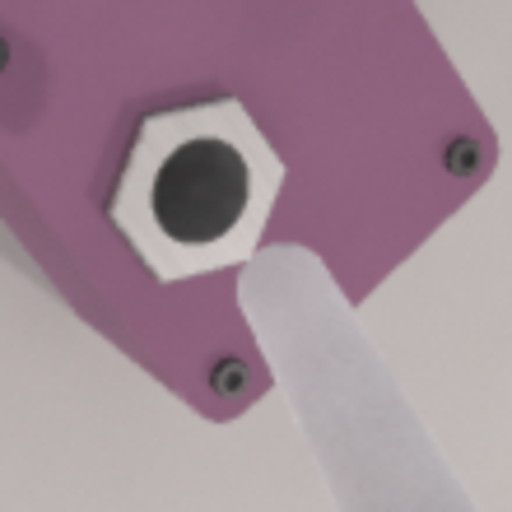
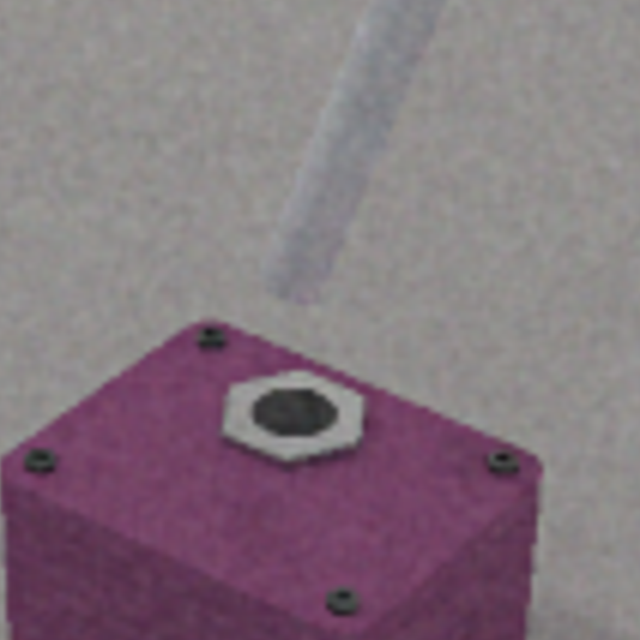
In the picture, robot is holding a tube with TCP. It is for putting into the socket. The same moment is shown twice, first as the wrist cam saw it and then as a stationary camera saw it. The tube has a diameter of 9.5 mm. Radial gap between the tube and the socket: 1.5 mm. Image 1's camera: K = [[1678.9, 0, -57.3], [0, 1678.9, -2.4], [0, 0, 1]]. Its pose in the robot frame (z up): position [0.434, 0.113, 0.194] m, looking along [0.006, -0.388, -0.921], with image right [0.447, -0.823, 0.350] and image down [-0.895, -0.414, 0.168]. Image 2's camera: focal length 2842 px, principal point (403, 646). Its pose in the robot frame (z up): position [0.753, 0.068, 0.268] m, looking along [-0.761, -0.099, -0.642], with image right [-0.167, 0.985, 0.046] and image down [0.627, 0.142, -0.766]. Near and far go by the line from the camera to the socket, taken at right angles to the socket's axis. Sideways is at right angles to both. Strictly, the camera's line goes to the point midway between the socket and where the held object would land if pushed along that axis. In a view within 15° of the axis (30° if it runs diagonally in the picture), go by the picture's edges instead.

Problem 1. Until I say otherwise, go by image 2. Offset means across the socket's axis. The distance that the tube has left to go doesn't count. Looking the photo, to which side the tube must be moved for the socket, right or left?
Right
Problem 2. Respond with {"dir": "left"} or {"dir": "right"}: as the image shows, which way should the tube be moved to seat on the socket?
{"dir": "right"}
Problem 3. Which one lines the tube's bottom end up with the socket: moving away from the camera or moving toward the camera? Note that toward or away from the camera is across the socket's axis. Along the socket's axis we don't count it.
toward
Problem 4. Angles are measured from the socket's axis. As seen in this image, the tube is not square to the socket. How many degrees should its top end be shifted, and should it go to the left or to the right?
19 degrees, to the left
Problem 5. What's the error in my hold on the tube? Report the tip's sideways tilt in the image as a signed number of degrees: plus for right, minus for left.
-19°
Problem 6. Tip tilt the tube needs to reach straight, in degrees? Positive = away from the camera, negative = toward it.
+7°
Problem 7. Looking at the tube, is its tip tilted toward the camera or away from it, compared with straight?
toward
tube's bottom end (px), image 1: (283, 287)
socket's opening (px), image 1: (201, 191)
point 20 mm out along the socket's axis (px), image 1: (298, 245)
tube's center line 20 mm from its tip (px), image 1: (326, 366)
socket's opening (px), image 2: (294, 412)
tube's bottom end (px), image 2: (288, 287)
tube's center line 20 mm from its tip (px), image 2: (340, 162)
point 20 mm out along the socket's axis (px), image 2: (297, 294)
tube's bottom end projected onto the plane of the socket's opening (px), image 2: (285, 392)
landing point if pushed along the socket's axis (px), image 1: (197, 235)
